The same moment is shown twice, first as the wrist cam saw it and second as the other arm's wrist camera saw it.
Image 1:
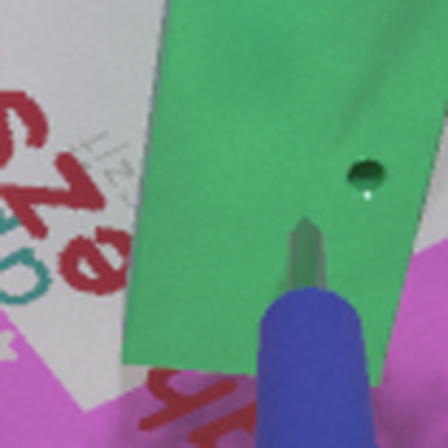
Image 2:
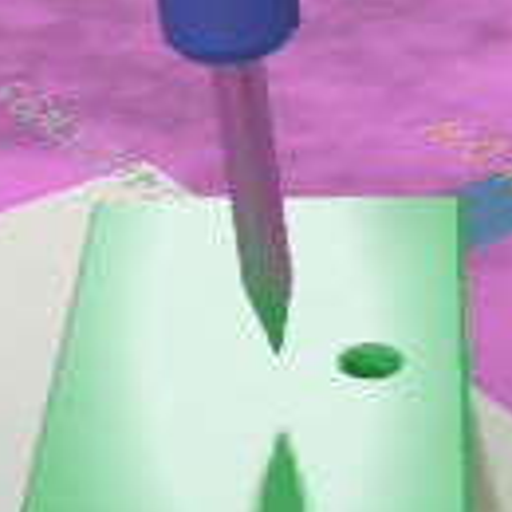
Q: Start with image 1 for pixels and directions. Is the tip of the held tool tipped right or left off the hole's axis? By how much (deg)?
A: 3° right
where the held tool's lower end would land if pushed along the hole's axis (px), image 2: [279, 389]
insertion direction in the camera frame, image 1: [-0.07, -0.43, 0.90]
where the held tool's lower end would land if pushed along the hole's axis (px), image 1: [302, 201]
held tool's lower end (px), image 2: [277, 352]
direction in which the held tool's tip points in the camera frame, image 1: [0.01, -0.31, 0.95]
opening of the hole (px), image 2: [370, 361]
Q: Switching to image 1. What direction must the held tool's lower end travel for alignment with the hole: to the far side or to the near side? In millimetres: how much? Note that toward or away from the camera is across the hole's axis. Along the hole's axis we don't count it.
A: 1.8 mm to the near side
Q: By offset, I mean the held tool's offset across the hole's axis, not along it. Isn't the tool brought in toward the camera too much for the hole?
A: No
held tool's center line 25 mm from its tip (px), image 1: [308, 293]
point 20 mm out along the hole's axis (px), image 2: [367, 202]
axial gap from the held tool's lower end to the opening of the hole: 4.9 mm
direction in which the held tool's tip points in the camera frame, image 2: [0.12, 0.84, 0.53]
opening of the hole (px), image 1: [367, 178]
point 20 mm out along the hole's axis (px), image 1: [385, 246]
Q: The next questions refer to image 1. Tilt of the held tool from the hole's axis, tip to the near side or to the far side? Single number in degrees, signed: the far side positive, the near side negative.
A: 8
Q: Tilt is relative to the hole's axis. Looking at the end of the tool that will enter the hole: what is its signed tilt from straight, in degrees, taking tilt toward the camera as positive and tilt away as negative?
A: -8°
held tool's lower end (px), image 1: [305, 217]
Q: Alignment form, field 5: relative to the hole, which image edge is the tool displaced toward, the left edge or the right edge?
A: Left edge
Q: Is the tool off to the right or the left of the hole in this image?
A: The left
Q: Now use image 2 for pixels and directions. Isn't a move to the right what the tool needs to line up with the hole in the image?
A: Yes
